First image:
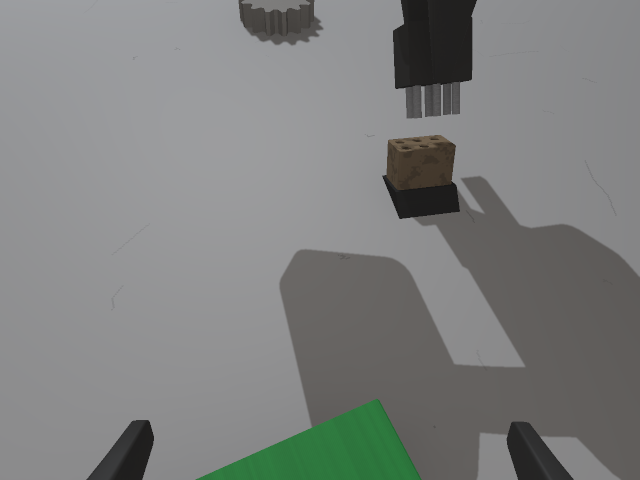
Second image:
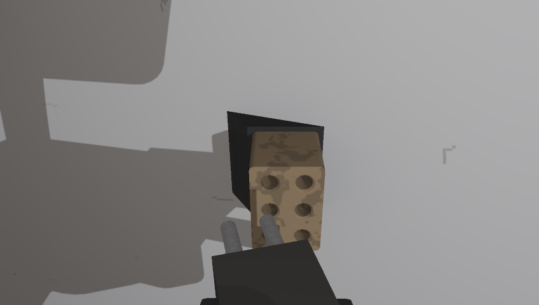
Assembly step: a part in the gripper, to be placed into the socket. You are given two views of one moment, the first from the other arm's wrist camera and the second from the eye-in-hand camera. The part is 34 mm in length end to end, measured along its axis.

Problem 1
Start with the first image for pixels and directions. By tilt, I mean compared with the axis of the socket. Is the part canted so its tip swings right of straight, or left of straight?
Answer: Right
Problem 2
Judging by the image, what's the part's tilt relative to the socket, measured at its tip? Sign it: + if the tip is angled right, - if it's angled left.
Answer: 6°
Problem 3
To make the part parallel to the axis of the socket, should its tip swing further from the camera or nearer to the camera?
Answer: further
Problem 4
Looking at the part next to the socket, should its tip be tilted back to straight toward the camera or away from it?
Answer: Its tip should be tilted back away from the camera.
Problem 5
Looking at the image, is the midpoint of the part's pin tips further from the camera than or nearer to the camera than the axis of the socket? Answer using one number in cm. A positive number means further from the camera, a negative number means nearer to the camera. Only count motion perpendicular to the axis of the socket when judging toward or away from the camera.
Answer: -0.7
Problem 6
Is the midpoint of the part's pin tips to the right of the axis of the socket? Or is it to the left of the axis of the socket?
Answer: right
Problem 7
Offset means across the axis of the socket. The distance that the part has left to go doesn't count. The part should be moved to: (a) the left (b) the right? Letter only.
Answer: a
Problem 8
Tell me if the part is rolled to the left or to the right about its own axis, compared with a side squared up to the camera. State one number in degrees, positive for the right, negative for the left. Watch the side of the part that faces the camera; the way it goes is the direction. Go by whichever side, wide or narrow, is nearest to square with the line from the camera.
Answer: 23
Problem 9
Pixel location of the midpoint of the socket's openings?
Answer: (421, 142)
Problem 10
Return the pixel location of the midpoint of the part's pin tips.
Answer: (432, 116)
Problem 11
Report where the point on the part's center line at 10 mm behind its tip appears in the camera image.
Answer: (432, 90)
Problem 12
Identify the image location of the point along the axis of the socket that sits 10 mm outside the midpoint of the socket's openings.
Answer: (423, 119)
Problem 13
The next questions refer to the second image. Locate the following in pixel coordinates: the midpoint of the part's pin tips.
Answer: (249, 253)
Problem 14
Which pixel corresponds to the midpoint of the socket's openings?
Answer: (286, 211)
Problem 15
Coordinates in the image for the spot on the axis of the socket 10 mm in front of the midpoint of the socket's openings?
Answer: (287, 239)
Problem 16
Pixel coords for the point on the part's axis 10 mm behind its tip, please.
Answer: (259, 288)
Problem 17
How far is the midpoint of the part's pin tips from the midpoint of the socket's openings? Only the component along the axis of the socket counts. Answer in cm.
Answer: 1.3 cm
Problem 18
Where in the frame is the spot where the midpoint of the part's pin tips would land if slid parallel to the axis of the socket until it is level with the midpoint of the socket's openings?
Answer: (252, 213)
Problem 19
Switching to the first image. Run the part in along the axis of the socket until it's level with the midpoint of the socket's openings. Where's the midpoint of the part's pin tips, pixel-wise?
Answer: (429, 148)
